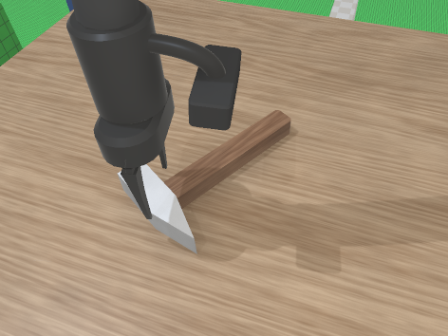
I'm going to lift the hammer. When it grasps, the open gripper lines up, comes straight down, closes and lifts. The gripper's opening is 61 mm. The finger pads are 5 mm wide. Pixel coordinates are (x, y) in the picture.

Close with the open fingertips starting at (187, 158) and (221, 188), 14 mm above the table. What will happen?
It swings in the fingers, since they grip too far from its center of mass.
